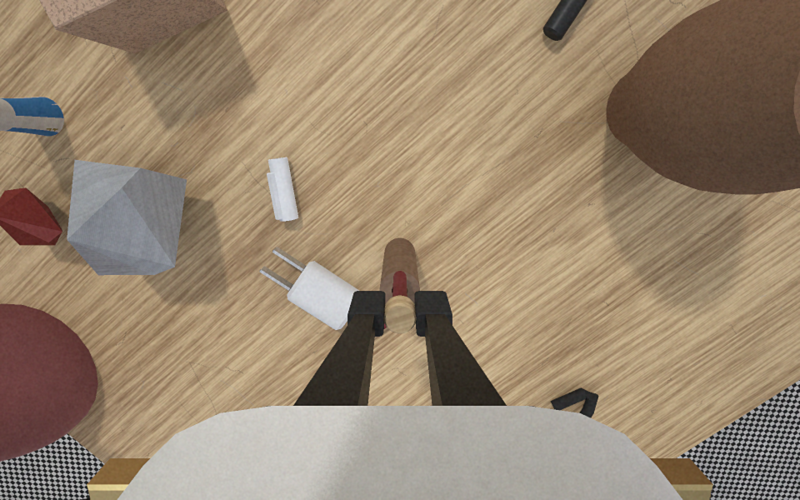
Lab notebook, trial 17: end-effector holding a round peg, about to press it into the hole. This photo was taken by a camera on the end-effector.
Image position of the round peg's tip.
(399, 277)
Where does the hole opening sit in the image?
(399, 290)
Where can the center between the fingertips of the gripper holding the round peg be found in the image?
(400, 301)
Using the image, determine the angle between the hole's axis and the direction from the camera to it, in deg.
20
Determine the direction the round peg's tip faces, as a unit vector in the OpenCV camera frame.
[0.00, -0.25, 0.97]
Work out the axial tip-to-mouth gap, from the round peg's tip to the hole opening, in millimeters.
7.8
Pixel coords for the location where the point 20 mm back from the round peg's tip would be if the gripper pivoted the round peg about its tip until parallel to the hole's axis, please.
(399, 295)
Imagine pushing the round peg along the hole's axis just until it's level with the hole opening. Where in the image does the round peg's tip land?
(399, 270)
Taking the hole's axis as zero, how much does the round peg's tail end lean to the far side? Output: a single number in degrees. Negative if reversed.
0
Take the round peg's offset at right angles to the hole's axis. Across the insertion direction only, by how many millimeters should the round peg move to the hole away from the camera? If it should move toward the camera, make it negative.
+8.5 mm
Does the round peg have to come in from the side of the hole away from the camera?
No
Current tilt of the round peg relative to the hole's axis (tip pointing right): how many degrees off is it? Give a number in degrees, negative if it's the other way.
0
